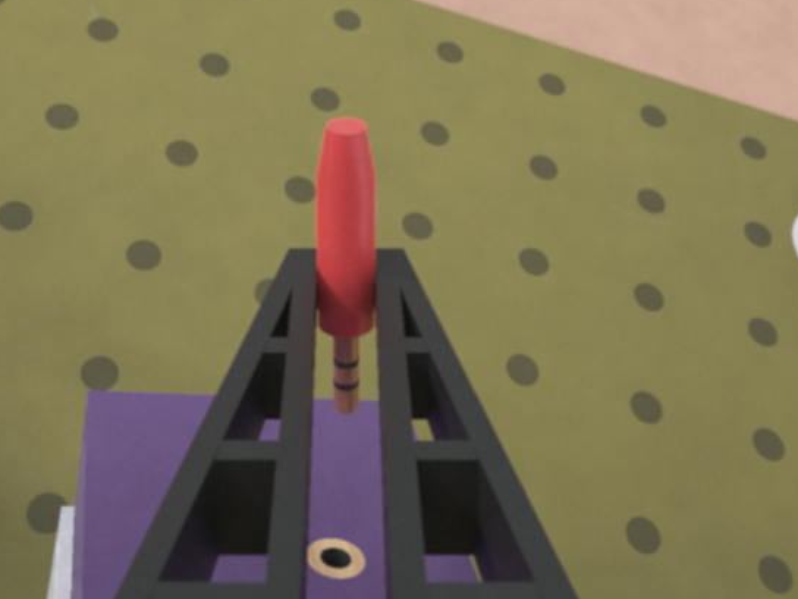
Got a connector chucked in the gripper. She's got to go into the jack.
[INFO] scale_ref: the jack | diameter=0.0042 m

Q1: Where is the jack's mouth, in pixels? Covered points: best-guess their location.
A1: (335, 558)
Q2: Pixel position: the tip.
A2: (346, 408)
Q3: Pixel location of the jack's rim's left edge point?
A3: (319, 555)
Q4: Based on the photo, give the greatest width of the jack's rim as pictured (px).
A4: 33 px
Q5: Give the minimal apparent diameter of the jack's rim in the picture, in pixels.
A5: 21 px
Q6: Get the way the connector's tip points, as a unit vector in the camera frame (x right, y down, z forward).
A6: [0.00, 0.93, 0.36]
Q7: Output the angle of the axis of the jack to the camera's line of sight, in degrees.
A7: 53°
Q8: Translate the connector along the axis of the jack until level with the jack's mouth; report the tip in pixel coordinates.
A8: (334, 478)
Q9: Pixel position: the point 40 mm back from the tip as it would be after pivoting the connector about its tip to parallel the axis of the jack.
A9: (393, 138)
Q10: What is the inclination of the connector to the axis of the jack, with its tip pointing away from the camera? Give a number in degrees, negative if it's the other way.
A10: 7
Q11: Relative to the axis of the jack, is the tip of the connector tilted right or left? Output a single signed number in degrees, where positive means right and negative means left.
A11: 8
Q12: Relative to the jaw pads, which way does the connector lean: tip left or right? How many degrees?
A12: 0°
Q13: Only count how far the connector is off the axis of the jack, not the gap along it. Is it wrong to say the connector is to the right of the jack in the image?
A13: Yes
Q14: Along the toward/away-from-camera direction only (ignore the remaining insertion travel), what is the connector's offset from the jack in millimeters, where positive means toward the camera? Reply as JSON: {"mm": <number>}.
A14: {"mm": -17.0}
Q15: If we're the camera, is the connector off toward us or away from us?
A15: away from us
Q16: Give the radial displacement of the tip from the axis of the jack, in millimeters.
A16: 17.1 mm
